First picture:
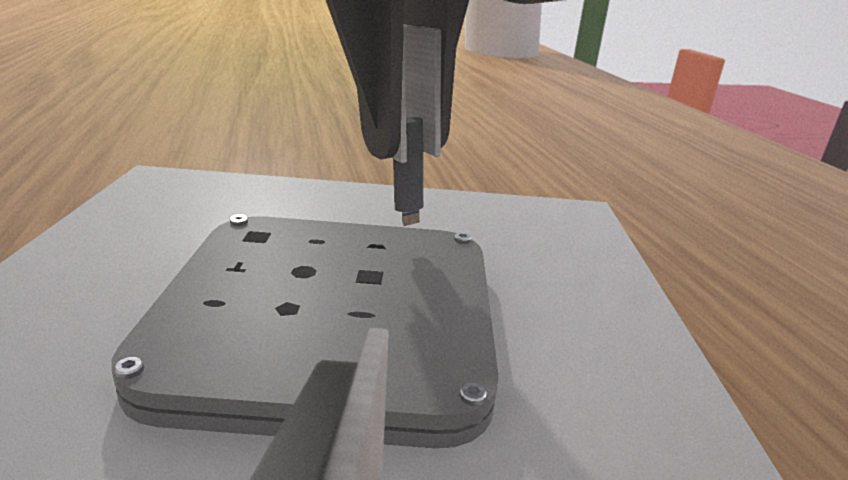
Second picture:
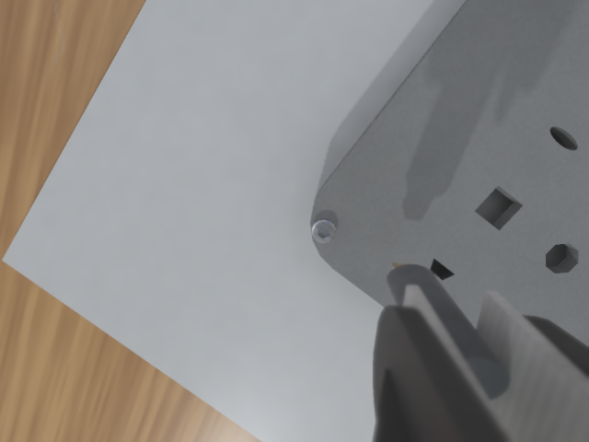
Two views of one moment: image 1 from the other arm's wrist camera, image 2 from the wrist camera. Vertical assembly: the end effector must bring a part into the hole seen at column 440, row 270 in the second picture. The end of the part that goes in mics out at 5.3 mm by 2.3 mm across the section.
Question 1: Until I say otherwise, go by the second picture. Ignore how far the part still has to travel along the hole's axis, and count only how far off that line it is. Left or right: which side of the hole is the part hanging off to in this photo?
left

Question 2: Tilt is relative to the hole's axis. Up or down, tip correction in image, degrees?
Down 5°

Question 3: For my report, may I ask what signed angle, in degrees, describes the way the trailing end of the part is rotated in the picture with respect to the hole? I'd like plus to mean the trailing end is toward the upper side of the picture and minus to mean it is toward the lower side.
-5°

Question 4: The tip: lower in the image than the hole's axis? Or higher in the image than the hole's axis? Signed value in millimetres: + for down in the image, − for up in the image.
-2.5

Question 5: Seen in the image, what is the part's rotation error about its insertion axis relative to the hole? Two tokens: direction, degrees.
anticlockwise 33

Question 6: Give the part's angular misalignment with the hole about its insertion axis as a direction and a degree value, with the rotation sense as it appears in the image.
anticlockwise 33 deg

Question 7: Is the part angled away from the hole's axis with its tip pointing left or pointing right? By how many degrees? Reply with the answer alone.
left, 2°
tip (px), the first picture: x=409, y=223
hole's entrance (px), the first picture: x=376, y=246
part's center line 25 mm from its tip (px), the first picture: x=407, y=134
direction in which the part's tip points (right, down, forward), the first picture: [0.01, 0.91, 0.41]
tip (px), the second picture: x=404, y=268
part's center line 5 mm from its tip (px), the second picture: x=411, y=281
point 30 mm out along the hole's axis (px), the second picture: x=519, y=356
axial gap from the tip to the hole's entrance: 6.3 mm
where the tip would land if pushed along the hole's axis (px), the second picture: x=397, y=258
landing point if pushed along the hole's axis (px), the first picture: x=408, y=243

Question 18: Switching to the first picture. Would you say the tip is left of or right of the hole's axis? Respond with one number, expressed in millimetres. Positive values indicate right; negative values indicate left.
8.8

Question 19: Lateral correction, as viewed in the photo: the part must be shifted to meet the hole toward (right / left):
Left
